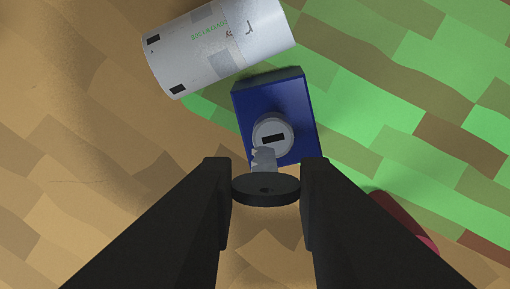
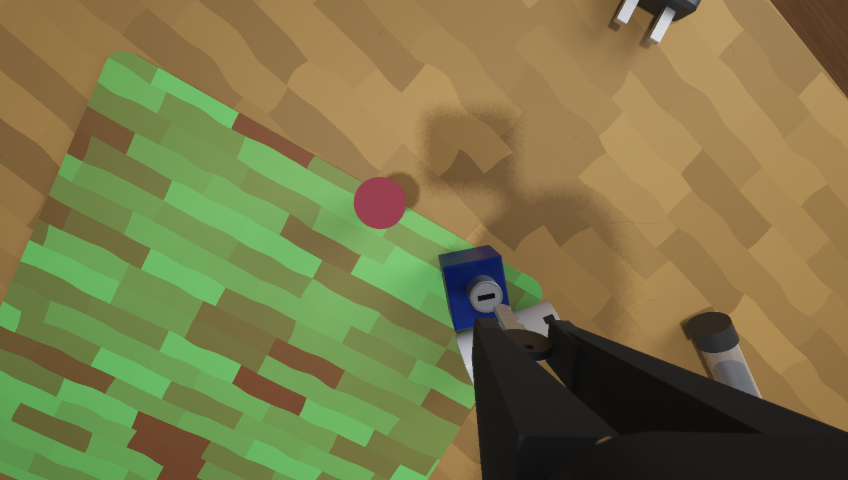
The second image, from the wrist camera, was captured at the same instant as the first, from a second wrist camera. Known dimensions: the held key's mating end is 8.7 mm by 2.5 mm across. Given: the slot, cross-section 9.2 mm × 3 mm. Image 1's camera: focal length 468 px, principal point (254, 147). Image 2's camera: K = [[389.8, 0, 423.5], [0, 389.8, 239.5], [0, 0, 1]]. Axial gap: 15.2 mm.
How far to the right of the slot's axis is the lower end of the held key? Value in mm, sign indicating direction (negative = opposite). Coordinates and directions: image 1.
-4
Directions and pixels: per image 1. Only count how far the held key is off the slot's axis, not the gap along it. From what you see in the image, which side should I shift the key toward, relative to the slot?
The right
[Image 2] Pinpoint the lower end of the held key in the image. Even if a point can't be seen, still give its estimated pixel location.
(501, 306)
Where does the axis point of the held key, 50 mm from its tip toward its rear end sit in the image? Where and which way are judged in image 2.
(529, 354)
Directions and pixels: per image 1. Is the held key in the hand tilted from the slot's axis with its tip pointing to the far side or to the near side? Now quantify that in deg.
0°
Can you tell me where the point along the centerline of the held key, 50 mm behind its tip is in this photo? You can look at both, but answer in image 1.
(266, 198)
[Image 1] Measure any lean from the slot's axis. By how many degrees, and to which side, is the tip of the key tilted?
2° to the left
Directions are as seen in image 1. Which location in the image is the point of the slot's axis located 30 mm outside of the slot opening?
(273, 160)
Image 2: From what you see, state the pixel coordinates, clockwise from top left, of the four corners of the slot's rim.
(477, 296), (494, 292), (495, 298), (478, 301)
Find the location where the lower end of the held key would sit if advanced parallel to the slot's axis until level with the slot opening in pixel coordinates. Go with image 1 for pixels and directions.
(262, 139)
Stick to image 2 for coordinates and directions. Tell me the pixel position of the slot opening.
(486, 297)
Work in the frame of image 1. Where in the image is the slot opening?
(273, 138)
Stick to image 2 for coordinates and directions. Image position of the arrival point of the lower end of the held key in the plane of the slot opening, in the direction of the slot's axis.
(494, 296)
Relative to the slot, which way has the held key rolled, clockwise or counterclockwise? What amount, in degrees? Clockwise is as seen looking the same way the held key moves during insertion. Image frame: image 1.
Clockwise, 14°
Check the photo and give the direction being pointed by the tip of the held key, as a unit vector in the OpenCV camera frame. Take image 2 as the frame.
[-0.01, -0.17, 0.98]
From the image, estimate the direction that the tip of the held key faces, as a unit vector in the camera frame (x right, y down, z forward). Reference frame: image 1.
[-0.01, -0.27, 0.96]
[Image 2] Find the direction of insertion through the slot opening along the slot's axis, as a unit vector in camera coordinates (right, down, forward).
[-0.05, -0.17, 0.98]
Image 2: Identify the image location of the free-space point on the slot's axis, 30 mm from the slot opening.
(499, 317)
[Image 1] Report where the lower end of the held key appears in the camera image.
(262, 149)
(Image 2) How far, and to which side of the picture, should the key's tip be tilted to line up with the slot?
2° to the left
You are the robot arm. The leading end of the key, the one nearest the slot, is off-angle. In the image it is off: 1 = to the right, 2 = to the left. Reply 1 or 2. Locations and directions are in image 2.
1
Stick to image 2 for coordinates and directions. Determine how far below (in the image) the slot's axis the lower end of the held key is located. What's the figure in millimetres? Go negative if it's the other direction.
0
